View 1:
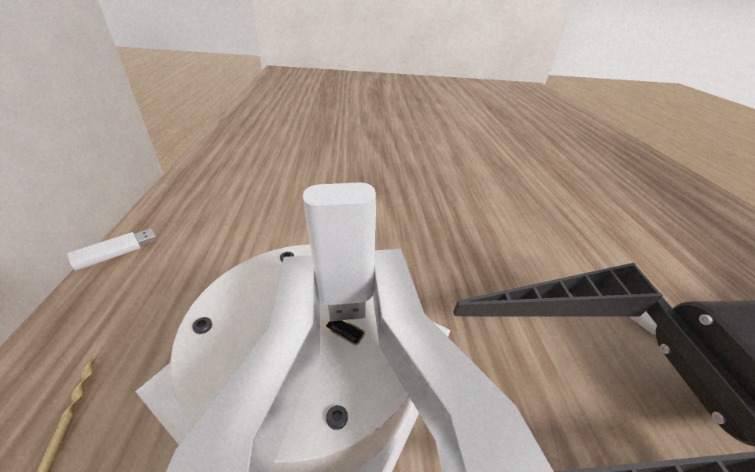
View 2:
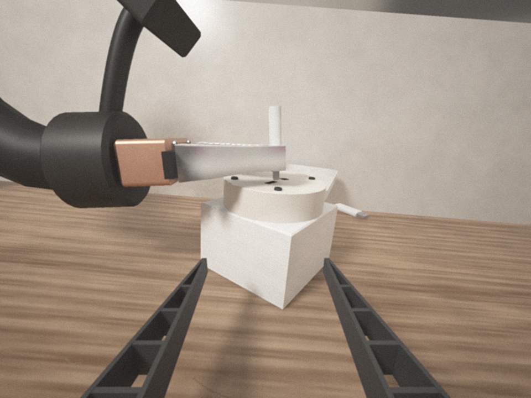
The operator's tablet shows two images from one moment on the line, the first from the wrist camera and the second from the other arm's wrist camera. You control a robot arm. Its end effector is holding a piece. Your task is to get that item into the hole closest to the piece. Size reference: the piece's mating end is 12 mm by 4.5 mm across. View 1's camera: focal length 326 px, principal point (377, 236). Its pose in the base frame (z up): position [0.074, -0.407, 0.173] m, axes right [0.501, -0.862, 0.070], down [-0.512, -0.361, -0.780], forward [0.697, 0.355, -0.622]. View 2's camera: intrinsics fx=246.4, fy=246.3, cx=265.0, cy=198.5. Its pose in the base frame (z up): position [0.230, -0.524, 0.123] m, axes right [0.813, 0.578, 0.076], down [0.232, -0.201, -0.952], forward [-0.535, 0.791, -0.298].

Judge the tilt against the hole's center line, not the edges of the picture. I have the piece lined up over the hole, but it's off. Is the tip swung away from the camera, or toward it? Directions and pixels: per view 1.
Away from the camera.

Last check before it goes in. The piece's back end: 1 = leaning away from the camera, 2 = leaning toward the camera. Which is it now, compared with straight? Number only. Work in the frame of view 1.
2

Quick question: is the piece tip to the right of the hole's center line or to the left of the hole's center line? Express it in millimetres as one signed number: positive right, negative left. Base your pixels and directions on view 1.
0.9

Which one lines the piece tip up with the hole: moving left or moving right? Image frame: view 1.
Left

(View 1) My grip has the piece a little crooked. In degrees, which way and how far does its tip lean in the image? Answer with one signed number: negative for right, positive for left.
-3°

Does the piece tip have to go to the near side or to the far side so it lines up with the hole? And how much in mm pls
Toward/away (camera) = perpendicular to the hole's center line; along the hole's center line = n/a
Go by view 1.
3.5 mm to the near side

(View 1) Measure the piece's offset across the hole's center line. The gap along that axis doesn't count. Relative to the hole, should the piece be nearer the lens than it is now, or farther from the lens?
Nearer

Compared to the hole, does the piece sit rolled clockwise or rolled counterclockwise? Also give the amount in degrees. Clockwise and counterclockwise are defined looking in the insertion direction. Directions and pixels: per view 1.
38° counterclockwise

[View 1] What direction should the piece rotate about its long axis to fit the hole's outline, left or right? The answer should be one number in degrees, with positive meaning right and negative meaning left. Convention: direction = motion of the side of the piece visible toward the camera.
-38
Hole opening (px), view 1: (344, 329)
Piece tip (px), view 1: (347, 314)
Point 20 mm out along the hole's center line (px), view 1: (345, 289)
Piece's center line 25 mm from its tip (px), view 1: (344, 266)
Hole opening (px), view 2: (270, 182)
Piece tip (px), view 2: (275, 178)
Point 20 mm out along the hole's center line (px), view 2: (273, 156)
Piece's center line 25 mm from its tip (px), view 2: (275, 144)
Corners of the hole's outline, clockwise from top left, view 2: (263, 183), (272, 180), (278, 181), (269, 184)
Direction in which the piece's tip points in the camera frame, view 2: [0.02, 0.97, 0.25]
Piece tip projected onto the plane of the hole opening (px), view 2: (275, 183)
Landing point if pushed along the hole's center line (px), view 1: (347, 320)

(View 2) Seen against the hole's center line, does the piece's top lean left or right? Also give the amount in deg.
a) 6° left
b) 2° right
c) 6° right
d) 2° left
a

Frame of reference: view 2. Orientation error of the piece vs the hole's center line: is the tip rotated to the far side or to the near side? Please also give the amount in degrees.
3° to the near side
